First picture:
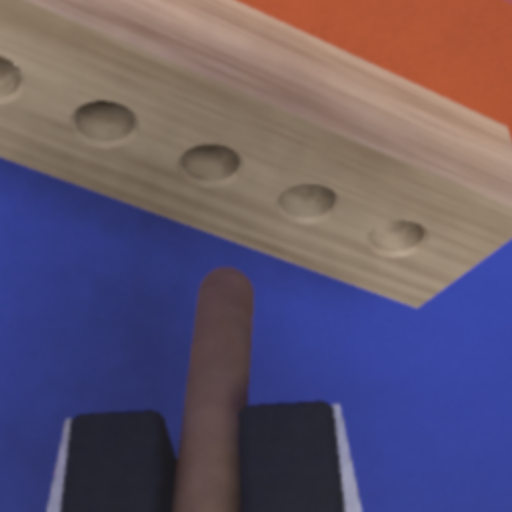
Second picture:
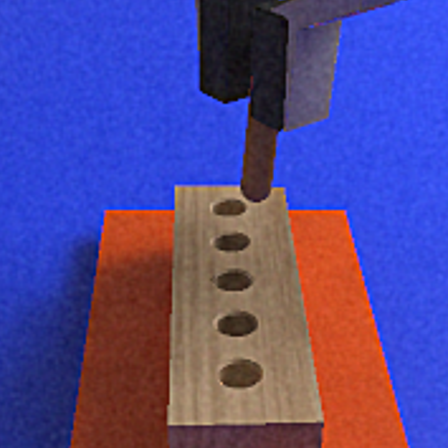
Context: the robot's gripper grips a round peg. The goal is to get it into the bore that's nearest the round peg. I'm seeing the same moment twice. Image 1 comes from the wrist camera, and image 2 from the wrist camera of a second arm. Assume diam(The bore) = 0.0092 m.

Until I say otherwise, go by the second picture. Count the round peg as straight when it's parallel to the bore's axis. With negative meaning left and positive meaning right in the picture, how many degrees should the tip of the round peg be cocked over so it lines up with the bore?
4°
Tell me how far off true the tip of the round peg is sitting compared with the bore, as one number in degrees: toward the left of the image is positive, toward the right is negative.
4°
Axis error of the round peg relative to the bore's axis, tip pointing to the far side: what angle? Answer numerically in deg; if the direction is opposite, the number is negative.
-9
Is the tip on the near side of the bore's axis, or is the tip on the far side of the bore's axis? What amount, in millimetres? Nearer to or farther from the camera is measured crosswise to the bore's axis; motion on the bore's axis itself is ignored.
0.4 mm to the far side
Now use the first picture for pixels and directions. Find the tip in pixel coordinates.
(228, 274)
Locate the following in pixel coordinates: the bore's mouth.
(210, 166)
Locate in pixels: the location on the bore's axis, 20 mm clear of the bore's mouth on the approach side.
(210, 279)
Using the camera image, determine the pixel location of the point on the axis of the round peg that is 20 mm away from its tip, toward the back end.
(215, 410)
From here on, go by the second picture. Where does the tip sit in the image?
(254, 201)
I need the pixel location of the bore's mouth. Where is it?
(233, 279)
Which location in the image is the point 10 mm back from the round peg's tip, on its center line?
(258, 160)
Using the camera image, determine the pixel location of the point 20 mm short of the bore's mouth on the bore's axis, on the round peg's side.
(234, 209)
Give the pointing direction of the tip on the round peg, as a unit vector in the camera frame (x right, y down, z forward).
[-0.12, 0.91, 0.40]
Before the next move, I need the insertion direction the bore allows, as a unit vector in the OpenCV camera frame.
[-0.06, 0.83, 0.55]
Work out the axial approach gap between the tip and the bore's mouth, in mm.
22.0
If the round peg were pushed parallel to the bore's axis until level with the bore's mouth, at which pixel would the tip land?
(252, 279)
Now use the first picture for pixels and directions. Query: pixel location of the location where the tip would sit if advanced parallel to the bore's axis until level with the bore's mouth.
(225, 148)
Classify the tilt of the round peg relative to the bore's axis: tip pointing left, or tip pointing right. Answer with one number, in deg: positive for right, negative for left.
+5
